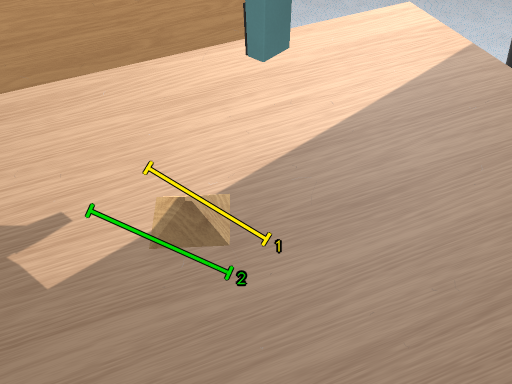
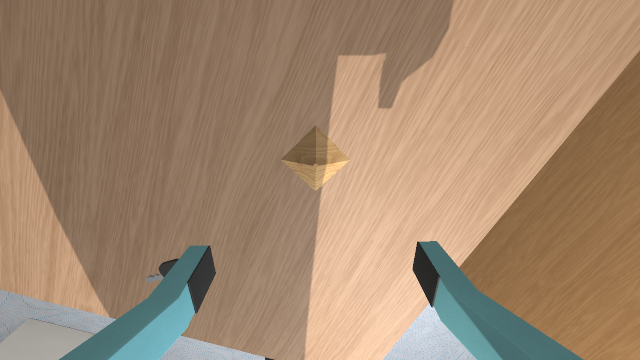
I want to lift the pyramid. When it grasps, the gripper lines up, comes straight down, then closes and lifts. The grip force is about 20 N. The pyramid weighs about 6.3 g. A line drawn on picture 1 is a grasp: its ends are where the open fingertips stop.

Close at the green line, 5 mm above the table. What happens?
It slips out of the fingers as they lift.
